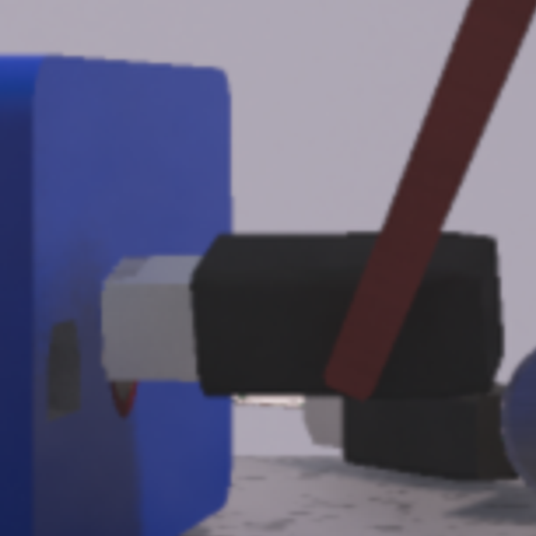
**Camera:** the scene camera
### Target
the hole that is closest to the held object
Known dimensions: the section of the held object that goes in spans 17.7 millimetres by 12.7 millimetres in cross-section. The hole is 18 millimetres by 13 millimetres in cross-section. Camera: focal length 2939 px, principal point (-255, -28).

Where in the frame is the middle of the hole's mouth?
(63, 368)
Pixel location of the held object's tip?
(115, 314)
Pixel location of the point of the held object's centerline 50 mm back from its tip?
(489, 313)
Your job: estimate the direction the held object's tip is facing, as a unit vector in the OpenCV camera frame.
[-0.93, 0.05, 0.36]
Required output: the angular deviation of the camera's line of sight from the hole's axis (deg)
76 degrees
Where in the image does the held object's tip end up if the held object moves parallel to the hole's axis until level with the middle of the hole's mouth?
(64, 313)
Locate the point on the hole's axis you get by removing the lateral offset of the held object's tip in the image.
(115, 370)
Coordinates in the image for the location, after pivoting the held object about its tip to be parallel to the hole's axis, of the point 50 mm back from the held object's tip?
(490, 325)
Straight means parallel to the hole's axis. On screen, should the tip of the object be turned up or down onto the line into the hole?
up
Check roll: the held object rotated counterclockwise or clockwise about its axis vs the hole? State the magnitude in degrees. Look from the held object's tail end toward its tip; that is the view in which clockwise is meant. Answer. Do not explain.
counterclockwise, 15 degrees
